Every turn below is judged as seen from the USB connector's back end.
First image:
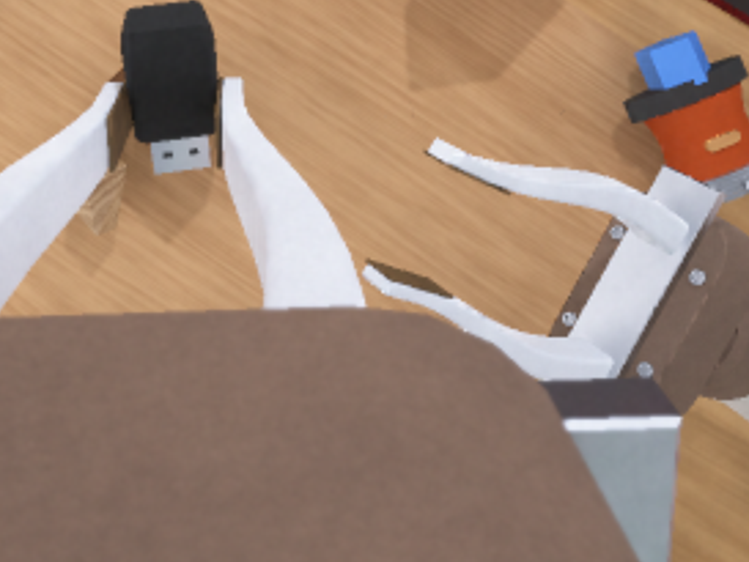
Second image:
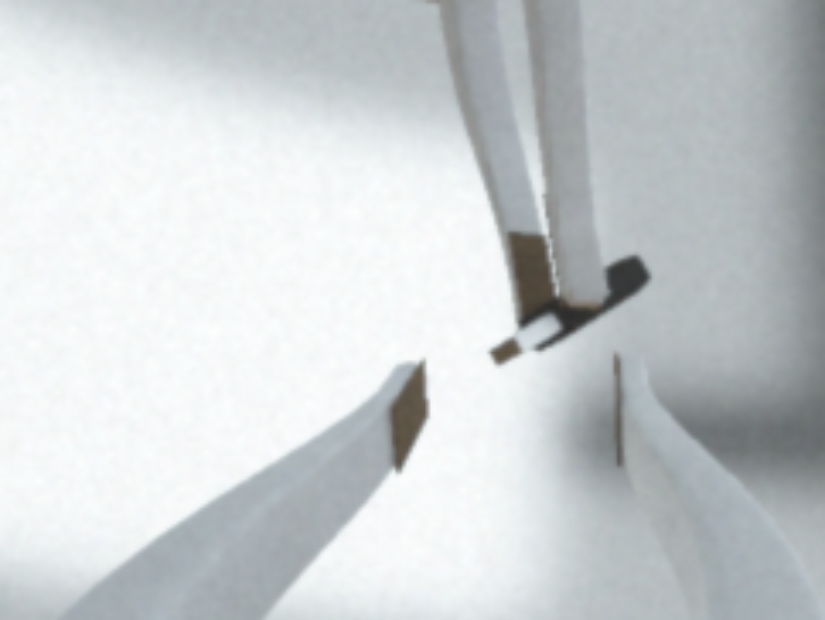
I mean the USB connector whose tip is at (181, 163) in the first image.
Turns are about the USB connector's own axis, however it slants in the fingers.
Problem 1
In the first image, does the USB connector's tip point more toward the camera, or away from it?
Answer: Away
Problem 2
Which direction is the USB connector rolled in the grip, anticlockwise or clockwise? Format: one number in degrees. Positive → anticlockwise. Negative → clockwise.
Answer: 8
